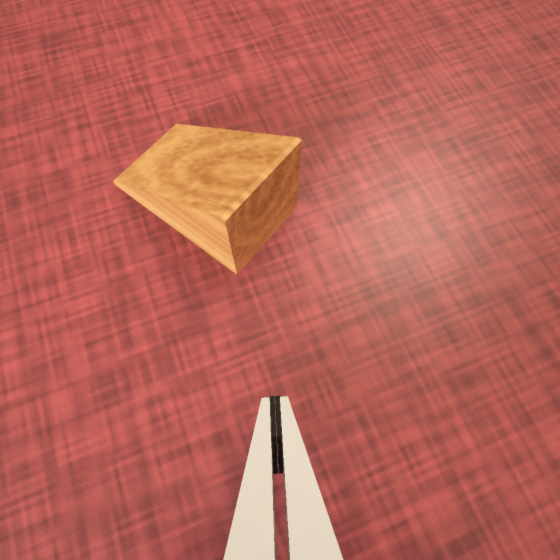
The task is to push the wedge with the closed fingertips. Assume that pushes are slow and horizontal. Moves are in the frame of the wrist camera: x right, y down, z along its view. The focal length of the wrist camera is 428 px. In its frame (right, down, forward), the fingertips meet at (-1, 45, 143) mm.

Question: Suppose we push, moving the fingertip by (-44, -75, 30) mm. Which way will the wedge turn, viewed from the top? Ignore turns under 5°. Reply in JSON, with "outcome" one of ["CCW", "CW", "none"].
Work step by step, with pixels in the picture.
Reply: The push goes from (275, 414) to (166, 205).
In the picture, it goes mostly up.
The center of mass is at (218, 188).
The push's line passes left of the center of mass.
Pushing up, left of the center of mass, turns it clockwise.
Answer: {"outcome": "CW"}

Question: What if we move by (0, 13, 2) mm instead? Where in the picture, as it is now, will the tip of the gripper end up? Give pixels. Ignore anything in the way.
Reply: (275, 451)
